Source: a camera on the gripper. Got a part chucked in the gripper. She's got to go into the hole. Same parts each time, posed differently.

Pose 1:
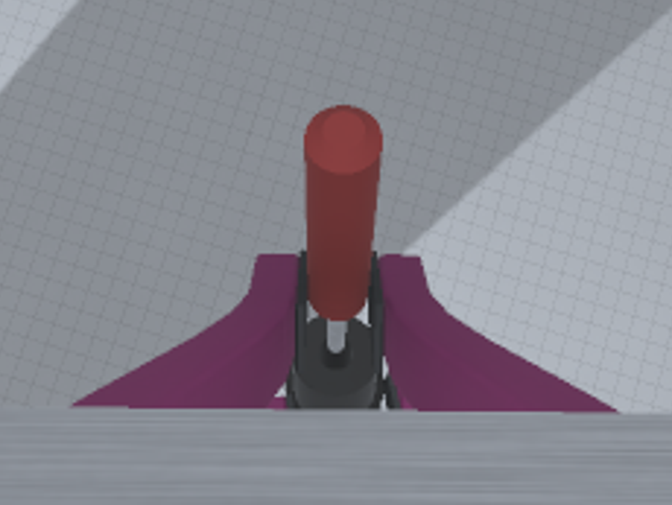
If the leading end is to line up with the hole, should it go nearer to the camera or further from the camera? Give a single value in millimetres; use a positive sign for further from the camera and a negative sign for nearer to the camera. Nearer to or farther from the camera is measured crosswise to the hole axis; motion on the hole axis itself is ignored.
0.0
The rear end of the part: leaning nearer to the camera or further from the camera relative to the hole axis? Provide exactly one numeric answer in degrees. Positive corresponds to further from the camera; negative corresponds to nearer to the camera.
0
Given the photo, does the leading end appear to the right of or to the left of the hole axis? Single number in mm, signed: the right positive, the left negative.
0.0
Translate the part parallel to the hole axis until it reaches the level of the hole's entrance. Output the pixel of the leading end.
(335, 353)
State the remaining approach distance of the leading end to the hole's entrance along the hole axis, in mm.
0.5 mm

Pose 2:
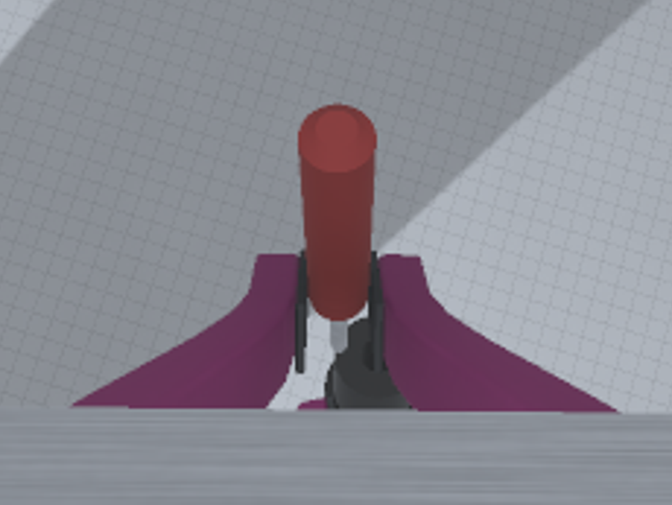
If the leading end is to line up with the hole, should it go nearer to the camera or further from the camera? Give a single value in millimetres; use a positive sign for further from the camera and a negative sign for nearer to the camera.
0.9
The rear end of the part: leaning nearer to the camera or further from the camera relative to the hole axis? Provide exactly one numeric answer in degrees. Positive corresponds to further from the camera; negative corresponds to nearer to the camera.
0
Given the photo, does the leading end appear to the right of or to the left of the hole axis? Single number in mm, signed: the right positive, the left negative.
-6.3
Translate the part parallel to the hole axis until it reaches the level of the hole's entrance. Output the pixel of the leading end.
(339, 356)
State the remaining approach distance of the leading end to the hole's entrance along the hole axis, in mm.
2.1 mm
